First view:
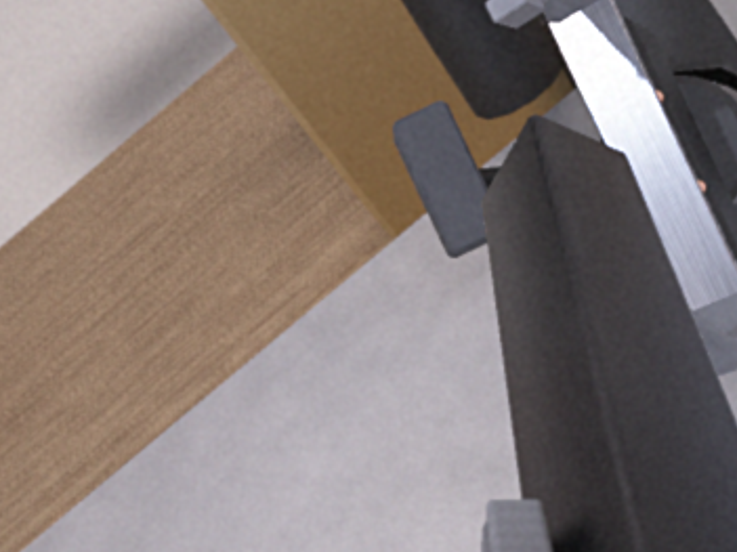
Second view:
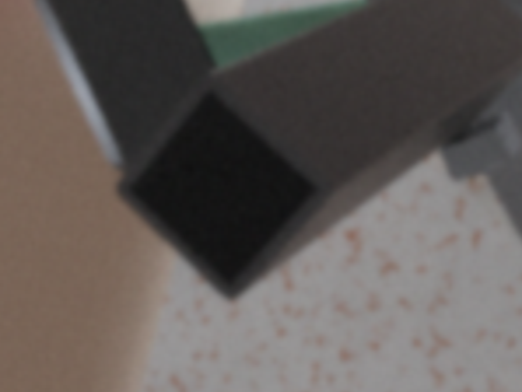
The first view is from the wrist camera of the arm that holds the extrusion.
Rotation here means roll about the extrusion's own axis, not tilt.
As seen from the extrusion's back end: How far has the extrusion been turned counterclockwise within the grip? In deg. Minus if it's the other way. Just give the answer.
-24
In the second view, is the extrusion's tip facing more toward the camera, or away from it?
Toward
